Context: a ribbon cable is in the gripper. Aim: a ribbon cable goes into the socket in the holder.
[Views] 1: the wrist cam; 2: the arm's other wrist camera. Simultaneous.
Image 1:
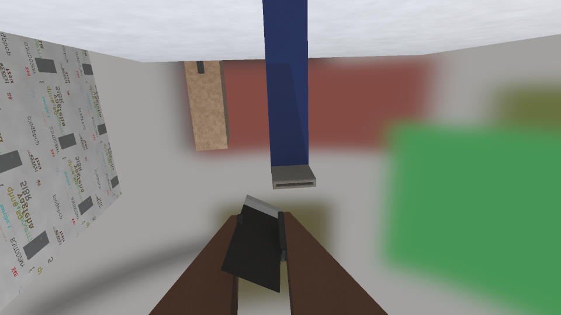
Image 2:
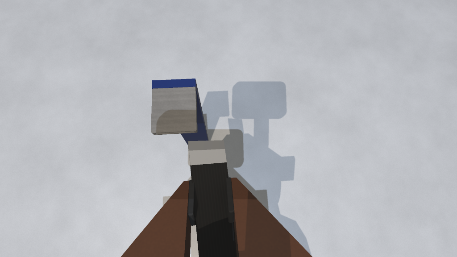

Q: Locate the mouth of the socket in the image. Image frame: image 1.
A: (294, 184)

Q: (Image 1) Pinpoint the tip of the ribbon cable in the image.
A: (264, 202)

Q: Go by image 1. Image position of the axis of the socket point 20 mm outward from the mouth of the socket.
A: (300, 203)

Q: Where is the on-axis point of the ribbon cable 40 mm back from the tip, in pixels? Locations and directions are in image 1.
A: (254, 258)

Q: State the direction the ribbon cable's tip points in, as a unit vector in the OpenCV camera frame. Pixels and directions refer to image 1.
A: [0.01, -0.25, 0.97]

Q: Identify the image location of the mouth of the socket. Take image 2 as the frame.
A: (174, 132)

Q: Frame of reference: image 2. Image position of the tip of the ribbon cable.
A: (206, 140)

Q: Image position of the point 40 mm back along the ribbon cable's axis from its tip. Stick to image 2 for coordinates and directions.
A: (217, 240)

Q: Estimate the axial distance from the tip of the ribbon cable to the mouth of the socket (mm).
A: 5.9 mm

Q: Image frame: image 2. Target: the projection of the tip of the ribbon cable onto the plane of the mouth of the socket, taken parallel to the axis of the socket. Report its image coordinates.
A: (205, 127)

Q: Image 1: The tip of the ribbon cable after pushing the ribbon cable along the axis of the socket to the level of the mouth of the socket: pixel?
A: (264, 196)

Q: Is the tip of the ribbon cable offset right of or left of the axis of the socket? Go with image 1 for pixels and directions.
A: Left

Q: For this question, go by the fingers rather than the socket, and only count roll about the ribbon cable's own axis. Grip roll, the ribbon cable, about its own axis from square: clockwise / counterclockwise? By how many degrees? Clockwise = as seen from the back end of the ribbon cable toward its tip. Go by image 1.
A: Clockwise, 27°

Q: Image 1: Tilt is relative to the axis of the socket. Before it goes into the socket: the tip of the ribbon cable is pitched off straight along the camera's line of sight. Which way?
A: Away from the lens

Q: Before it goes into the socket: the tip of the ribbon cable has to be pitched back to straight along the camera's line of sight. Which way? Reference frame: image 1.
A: Toward the lens

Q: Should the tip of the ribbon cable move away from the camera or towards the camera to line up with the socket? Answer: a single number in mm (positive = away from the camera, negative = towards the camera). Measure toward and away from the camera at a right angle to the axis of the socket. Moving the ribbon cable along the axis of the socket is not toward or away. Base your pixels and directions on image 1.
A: -4.0

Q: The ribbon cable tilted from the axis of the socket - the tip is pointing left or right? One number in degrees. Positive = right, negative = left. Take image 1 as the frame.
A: 4

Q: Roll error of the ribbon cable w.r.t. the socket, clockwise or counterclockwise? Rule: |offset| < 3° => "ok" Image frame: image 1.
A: Clockwise

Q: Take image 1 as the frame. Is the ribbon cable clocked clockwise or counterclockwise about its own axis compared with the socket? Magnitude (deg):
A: Clockwise, 27°
